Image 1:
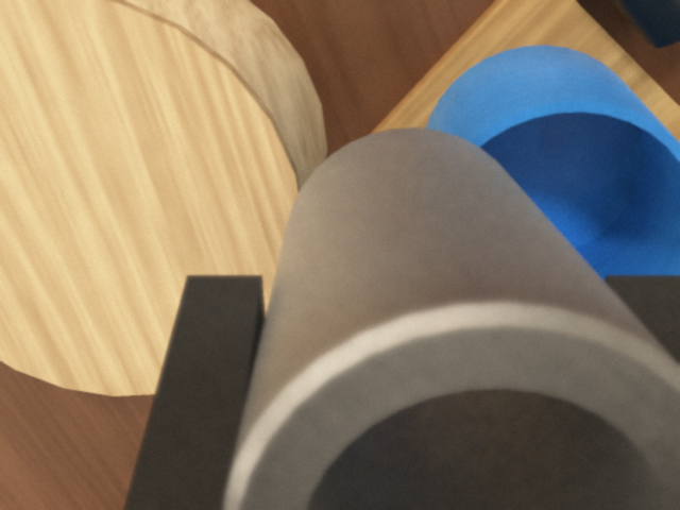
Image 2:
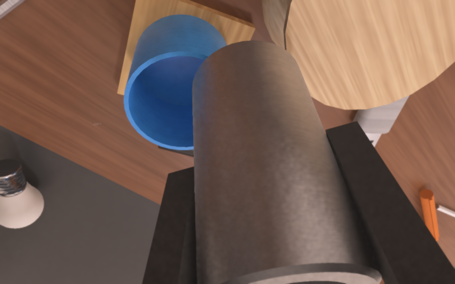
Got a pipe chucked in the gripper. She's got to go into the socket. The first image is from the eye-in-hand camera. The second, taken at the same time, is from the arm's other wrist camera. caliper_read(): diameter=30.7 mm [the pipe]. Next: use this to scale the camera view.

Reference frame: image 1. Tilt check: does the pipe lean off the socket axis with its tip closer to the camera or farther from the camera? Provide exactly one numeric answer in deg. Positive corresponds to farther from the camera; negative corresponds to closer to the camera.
7

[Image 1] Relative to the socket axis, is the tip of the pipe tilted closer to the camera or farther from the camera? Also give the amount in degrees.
7 degrees farther

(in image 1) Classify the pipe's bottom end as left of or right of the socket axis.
Left

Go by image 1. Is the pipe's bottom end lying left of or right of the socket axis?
Left

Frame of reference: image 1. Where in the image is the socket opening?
(562, 236)

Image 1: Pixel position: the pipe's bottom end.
(407, 250)

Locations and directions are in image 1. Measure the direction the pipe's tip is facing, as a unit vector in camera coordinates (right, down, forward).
[0.00, -0.33, 0.94]

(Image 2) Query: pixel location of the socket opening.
(184, 106)

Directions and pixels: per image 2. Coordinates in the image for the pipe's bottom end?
(246, 89)

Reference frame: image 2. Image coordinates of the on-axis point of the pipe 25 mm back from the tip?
(260, 159)

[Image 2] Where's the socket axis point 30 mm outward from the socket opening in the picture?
(185, 179)

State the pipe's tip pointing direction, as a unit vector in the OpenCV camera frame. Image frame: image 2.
[-0.09, -0.76, 0.65]

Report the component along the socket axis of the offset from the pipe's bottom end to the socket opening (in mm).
4.1

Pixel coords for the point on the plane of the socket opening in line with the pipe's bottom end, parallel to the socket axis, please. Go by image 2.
(244, 81)

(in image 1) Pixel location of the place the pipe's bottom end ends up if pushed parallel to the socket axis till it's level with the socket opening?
(407, 236)

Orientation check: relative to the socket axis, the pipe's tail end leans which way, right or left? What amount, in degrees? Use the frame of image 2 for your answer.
3 degrees left

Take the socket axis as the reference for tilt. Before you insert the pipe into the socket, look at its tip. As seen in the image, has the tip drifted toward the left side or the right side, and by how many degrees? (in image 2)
The right side, 3 degrees
